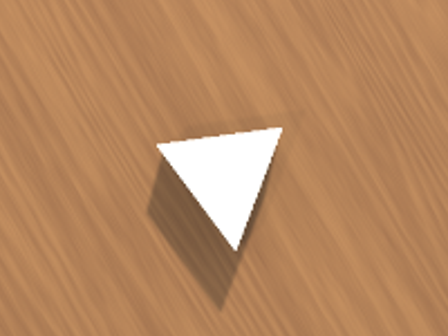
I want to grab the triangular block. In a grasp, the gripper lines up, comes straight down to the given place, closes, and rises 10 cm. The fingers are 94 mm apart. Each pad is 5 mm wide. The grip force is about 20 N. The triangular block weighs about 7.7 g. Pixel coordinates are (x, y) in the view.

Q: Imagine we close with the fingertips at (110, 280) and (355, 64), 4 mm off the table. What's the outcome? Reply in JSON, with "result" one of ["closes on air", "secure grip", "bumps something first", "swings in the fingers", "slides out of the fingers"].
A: {"result": "secure grip"}
